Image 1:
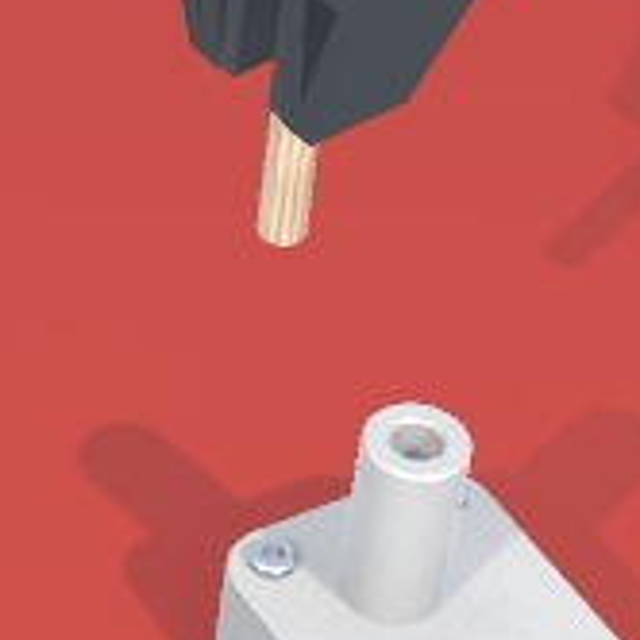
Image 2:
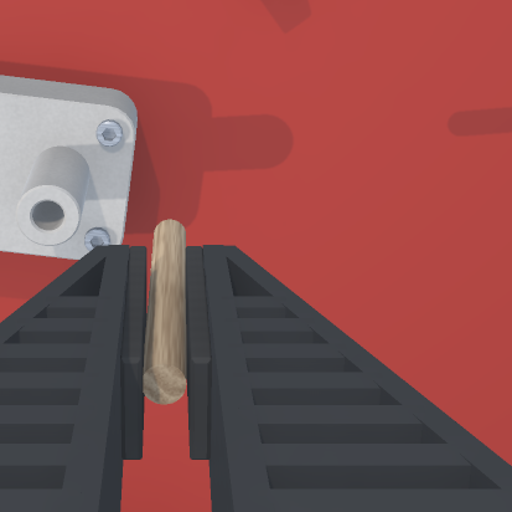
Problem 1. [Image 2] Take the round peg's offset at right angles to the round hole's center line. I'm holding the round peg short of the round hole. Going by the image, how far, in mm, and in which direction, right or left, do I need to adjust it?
22 mm, left
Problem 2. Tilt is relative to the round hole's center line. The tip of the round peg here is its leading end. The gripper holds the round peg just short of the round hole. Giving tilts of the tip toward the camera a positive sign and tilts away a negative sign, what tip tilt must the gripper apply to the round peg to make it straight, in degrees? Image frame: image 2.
+2°
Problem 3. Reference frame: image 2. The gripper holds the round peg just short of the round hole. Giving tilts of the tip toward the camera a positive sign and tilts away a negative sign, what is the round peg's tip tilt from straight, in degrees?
-2°
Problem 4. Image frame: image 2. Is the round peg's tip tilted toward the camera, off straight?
No.
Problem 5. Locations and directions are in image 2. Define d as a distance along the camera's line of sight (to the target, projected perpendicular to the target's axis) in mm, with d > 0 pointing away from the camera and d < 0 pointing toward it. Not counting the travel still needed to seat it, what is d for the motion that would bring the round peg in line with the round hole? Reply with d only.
6
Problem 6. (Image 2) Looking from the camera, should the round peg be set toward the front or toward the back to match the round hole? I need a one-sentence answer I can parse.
It should be set toward the back.
